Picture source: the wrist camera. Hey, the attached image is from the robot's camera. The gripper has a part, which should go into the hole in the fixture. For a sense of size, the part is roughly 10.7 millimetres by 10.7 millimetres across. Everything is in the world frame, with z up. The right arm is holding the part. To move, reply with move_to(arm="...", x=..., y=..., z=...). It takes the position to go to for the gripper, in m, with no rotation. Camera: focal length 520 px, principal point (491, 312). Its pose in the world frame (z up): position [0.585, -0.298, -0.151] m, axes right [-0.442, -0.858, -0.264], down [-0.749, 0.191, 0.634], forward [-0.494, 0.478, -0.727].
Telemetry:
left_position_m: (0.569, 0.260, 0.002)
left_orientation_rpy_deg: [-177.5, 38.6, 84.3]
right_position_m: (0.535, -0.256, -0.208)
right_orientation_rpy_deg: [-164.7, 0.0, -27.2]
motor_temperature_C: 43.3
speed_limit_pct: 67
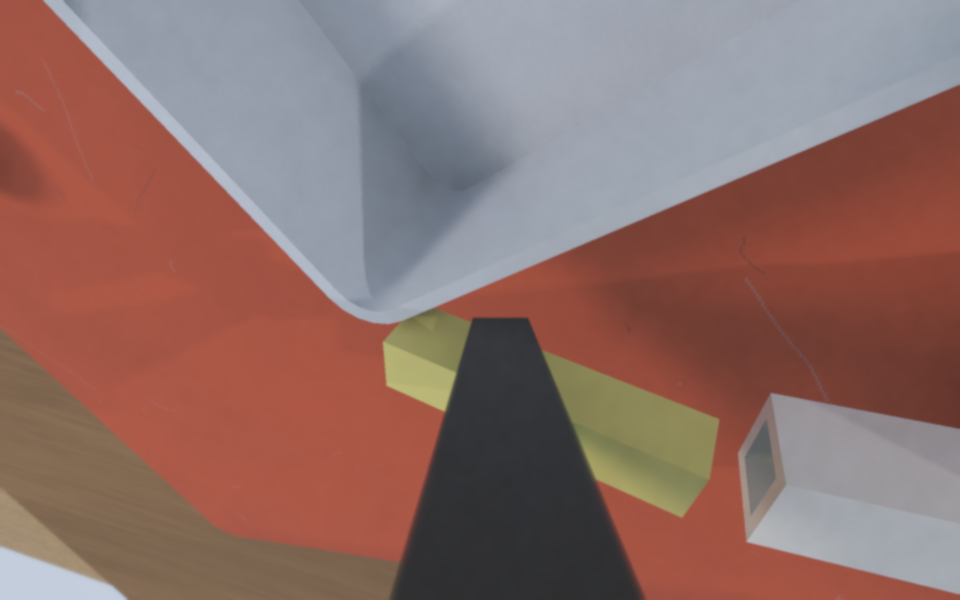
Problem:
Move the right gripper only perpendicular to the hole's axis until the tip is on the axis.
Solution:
move_to(arm="right", x=0.529, y=-0.253, z=-0.215)
